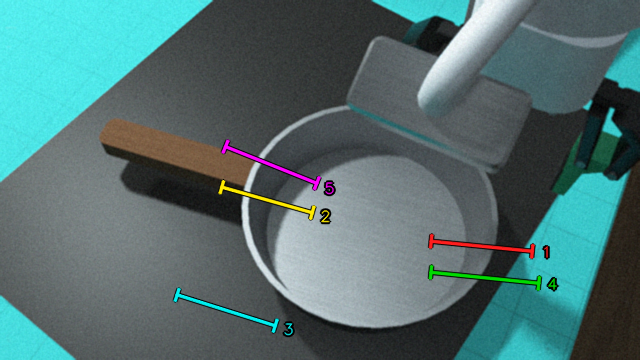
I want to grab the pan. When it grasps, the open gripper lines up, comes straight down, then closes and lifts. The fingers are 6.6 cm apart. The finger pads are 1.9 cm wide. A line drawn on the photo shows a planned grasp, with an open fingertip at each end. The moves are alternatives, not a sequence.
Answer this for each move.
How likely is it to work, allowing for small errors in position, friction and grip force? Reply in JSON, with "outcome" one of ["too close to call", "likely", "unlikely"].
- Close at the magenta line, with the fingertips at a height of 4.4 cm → {"outcome": "unlikely"}
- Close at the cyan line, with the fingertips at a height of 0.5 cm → {"outcome": "unlikely"}
